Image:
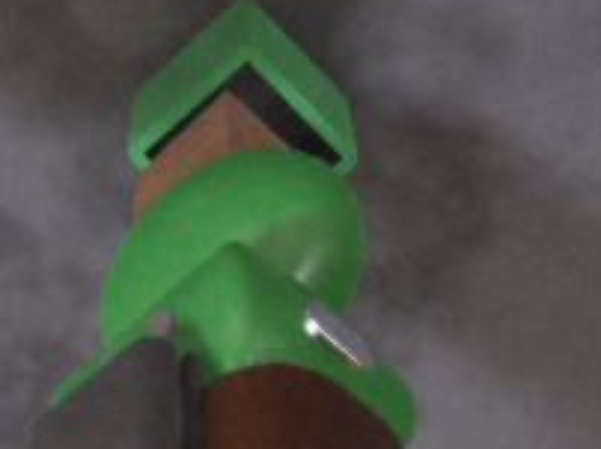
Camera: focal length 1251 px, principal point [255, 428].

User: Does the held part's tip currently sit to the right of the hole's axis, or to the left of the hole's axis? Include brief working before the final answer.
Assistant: Tip at [227, 171], hole at [243, 156]
Gap along the axis ≈ 6.3 mm
Pushed straight in, it lands at [227, 151]
Its miss has a component of 16.2 px to the left
Scale that way ≈ 6.55 px/mm
Offset = 16.2 / 6.55 = 2.5 mm
So: Left

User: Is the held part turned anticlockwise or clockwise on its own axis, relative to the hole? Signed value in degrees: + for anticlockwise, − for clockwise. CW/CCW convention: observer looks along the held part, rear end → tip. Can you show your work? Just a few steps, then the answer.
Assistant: Across its tip, its midline runs from [185, 209] to [271, 132]
Matched to the hole, that would run from [183, 208] to [272, 133]
So it's rolled about 2° anticlockwise
So: +2

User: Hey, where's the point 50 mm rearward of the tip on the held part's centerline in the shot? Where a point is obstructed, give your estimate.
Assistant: [231, 380]

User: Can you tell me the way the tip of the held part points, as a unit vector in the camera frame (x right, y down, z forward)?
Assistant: [-0.03, -0.65, 0.76]

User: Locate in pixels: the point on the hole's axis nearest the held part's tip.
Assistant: [244, 176]

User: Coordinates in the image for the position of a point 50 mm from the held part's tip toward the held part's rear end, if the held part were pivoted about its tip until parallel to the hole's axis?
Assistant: [231, 380]
